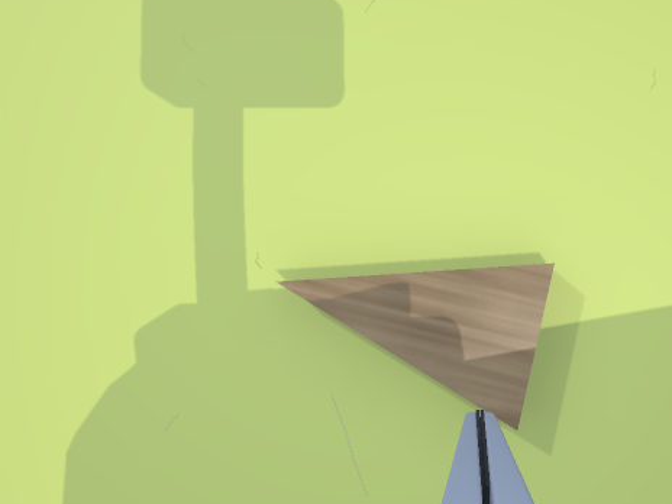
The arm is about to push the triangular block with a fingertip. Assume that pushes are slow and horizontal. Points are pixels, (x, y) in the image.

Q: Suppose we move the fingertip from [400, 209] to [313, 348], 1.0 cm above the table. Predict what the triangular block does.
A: It slides, and turns counterclockwise by about 30° (seen from above).

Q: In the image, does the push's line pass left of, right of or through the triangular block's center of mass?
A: Left of it

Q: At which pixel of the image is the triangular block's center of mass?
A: [449, 322]

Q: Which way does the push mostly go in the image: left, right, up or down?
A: down
